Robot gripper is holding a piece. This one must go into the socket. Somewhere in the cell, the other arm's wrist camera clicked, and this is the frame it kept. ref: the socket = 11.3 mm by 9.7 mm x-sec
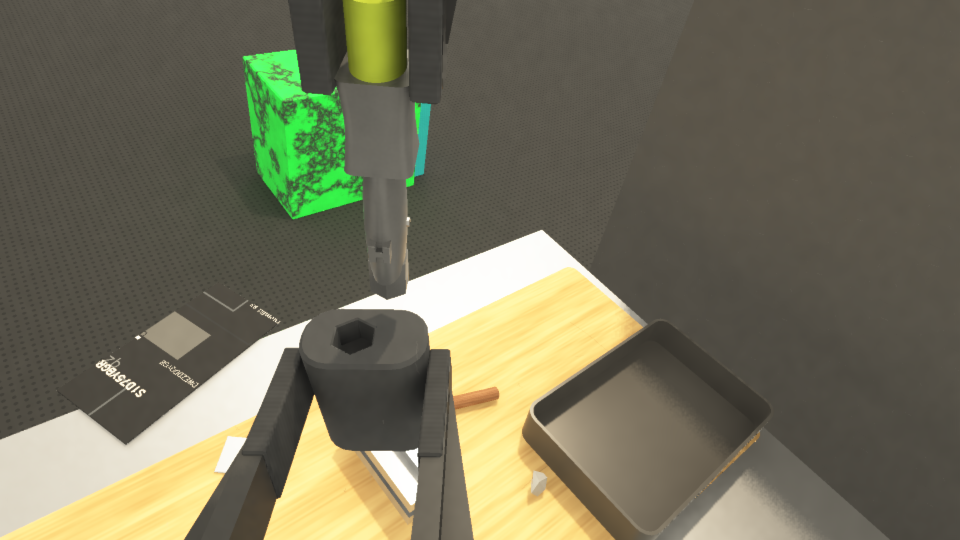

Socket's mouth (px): [353, 335]
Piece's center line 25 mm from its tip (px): [385, 208]
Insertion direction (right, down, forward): [-0.01, 0.71, 0.70]
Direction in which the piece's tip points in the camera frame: [-0.08, 0.71, 0.70]
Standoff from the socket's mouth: 8.4 mm
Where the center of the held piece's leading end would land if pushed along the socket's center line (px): [393, 308]
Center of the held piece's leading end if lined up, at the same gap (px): [348, 313]
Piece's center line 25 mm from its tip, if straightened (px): [377, 208]

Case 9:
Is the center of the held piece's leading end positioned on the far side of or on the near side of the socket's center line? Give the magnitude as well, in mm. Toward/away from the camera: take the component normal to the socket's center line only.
Far side, 6.3 mm

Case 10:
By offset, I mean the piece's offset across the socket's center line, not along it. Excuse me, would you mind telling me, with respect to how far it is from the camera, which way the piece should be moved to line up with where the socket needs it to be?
Nearer the camera
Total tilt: 4 degrees
